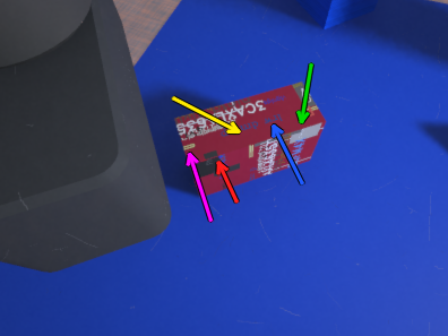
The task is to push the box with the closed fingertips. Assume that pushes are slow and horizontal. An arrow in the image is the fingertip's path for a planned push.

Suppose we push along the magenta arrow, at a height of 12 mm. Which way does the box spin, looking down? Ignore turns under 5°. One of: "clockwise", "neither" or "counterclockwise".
clockwise
